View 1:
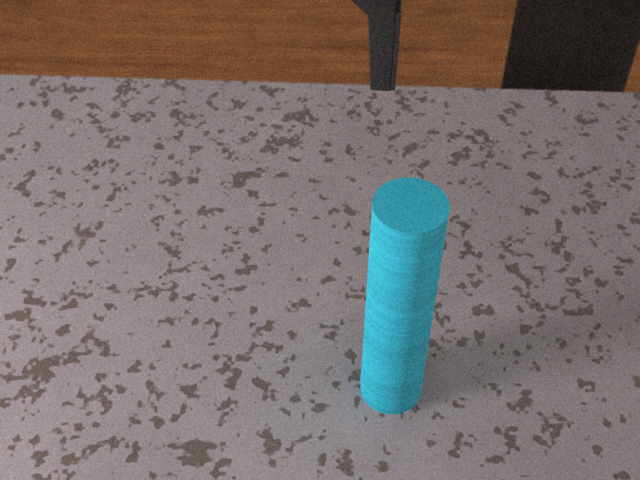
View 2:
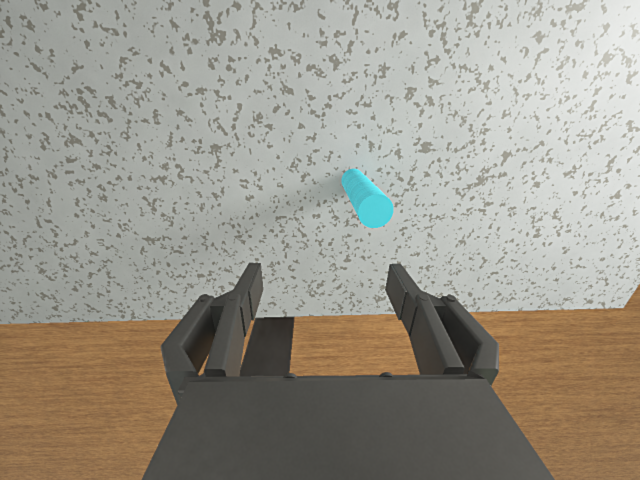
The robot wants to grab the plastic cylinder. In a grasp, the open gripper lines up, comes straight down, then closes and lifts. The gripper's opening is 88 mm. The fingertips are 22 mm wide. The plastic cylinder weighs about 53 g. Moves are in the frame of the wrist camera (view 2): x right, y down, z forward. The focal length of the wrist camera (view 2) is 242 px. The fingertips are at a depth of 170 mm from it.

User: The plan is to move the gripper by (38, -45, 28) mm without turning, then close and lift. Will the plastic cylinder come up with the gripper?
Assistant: Yes

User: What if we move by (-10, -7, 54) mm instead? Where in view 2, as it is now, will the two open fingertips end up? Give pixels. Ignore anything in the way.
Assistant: (265, 260) and (360, 260)

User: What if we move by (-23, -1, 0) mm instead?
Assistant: (229, 275) and (354, 276)

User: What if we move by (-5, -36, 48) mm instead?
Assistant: (269, 228) and (367, 229)

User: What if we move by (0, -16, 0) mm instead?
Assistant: (262, 253) and (387, 254)
